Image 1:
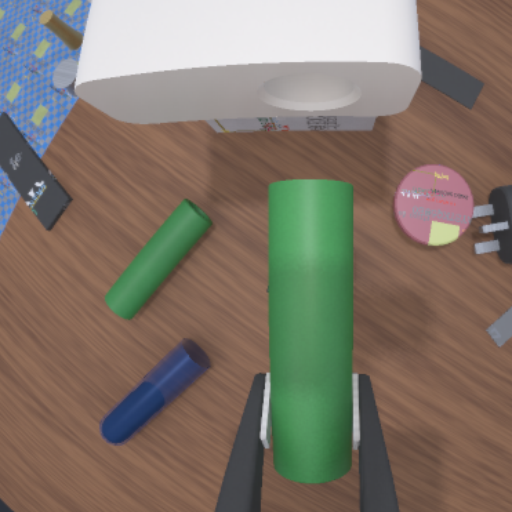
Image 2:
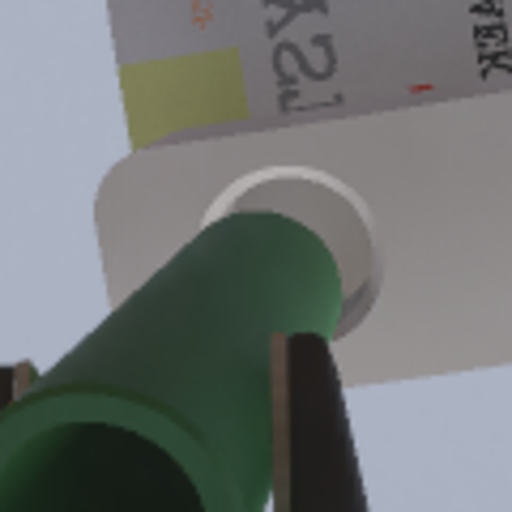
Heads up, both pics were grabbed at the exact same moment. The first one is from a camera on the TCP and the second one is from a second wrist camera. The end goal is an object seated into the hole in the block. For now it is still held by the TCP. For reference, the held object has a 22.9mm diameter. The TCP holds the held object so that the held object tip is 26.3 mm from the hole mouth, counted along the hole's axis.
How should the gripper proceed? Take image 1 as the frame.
It's lined up and straight, so push it straight in.
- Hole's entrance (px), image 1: (308, 94)
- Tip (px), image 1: (310, 186)
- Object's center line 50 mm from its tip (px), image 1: (311, 368)
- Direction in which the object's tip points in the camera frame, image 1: [0.00, -1.00, 0.03]
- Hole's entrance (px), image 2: (289, 260)
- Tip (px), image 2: (257, 293)
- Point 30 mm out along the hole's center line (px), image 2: (260, 305)
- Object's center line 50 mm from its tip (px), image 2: (181, 405)
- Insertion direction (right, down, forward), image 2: [0.17, 0.04, 0.98]
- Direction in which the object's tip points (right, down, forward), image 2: [0.17, 0.04, 0.98]
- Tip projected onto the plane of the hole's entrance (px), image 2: (283, 254)
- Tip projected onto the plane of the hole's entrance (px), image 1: (311, 95)
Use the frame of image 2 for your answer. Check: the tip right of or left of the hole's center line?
Left
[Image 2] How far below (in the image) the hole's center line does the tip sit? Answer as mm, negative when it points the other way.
-1
